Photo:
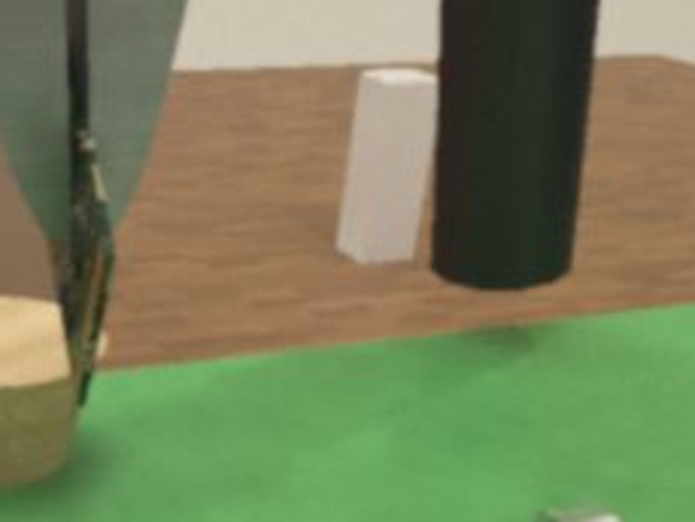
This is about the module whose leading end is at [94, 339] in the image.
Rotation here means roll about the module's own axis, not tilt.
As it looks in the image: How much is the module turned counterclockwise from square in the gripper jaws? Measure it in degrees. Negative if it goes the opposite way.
-4.6
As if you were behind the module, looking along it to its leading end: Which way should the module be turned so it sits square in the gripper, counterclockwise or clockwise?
Clockwise
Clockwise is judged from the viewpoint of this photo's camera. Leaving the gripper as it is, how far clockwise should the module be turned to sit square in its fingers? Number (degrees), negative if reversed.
-4.6
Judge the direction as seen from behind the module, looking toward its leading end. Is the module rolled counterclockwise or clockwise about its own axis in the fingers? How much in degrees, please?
4.6 degrees counterclockwise
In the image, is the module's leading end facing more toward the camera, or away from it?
Toward
